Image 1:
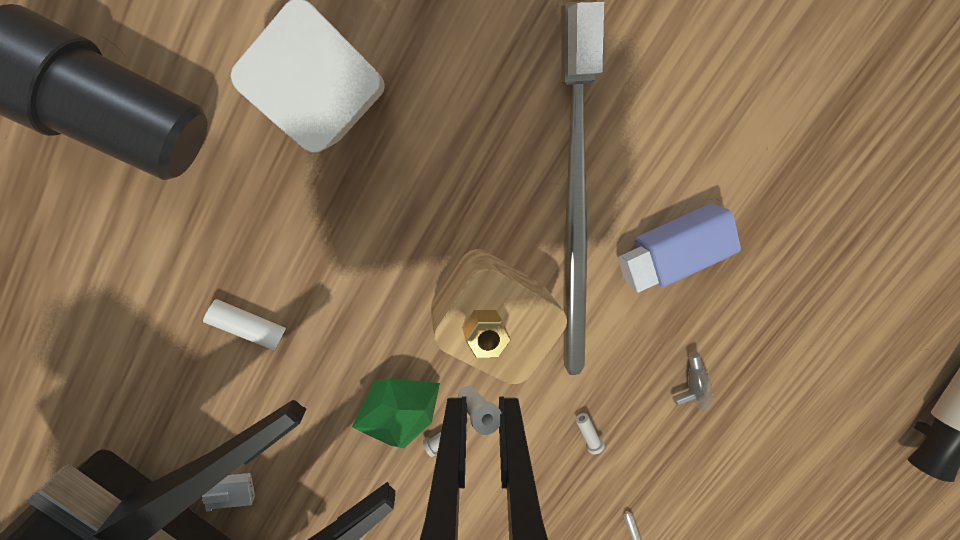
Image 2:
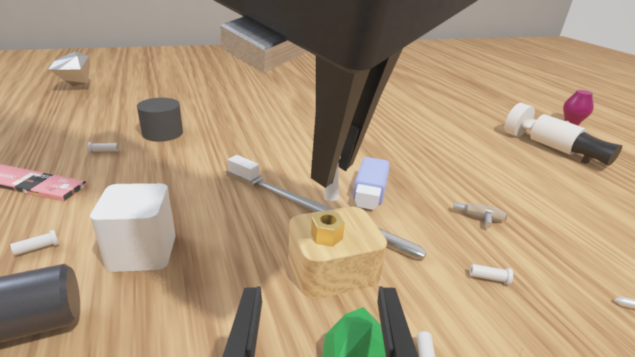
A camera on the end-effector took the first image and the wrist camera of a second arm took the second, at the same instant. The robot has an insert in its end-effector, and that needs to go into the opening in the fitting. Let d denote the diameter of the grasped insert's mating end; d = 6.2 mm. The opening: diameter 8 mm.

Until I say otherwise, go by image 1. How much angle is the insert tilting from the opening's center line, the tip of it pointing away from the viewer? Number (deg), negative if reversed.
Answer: 12
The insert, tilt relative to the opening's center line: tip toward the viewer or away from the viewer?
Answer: Away
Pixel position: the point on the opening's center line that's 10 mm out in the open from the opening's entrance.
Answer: [493, 355]
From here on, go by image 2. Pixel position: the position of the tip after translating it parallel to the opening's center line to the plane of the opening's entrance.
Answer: [328, 236]
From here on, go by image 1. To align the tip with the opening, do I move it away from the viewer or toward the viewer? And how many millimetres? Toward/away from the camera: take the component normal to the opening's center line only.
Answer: Toward, 4.7 mm
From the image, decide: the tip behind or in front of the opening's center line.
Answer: Behind
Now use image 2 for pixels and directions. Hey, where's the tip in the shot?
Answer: [331, 198]
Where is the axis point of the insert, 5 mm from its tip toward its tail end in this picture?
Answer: [331, 187]
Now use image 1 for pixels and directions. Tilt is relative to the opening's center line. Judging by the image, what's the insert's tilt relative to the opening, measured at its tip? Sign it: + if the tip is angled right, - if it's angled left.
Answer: -12°
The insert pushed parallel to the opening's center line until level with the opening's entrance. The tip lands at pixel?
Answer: [460, 361]
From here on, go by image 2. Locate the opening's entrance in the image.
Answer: [328, 219]
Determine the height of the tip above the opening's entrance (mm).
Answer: 20.6 mm
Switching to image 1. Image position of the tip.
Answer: [467, 395]
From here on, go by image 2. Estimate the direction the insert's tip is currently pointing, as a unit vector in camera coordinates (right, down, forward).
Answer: [0.04, 0.96, 0.26]
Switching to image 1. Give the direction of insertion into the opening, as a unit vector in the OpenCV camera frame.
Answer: [-0.15, -0.33, 0.93]
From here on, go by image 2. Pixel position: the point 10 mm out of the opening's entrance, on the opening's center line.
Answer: [329, 202]
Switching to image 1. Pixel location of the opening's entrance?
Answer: [488, 340]
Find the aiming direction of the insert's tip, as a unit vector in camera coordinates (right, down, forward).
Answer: [-0.30, -0.07, 0.95]
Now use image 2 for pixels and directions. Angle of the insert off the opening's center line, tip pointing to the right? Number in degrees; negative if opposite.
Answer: 7
